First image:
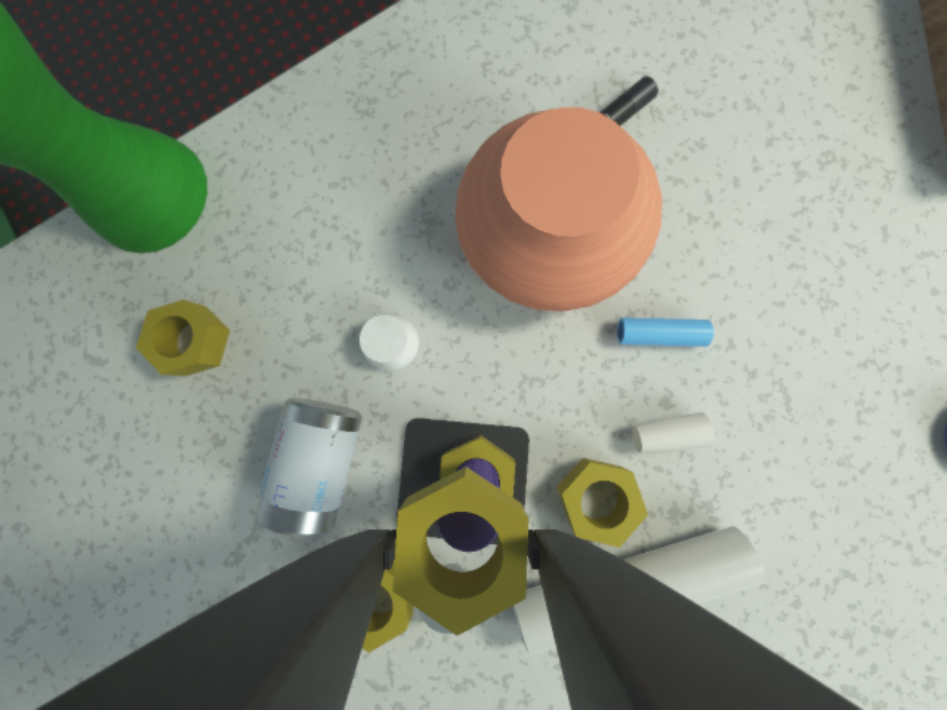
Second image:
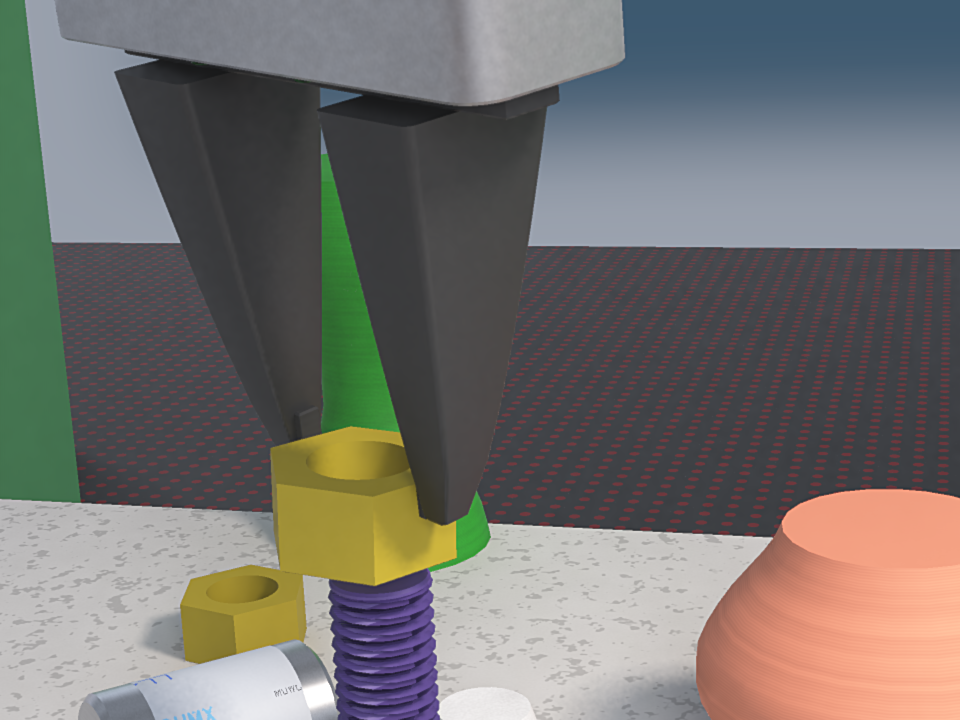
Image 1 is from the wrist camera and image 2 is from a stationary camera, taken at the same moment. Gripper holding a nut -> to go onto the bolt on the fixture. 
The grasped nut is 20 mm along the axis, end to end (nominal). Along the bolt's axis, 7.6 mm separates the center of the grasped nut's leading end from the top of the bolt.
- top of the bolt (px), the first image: [468, 518]
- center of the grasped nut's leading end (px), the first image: [462, 533]
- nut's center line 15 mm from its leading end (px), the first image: [461, 548]
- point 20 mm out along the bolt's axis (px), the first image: [464, 536]
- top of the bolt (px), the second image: [379, 575]
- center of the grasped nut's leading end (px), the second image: [363, 545]
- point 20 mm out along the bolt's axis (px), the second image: [374, 490]
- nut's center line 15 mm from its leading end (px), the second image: [361, 482]
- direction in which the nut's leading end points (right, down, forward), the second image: [0.00, 0.95, 0.30]
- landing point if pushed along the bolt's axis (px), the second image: [365, 577]
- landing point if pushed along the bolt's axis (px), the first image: [464, 527]
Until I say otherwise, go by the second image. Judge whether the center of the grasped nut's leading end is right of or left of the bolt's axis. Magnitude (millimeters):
3.2 mm left
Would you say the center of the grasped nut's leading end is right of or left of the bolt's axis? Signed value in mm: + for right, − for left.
-3.2
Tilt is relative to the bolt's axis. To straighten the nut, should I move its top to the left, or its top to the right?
Top to the left
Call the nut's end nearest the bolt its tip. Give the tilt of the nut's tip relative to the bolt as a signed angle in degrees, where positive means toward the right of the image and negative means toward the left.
-2.2°
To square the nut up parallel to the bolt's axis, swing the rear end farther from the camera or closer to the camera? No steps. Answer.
farther
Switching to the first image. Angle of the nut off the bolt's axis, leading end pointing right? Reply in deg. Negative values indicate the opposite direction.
-3.1
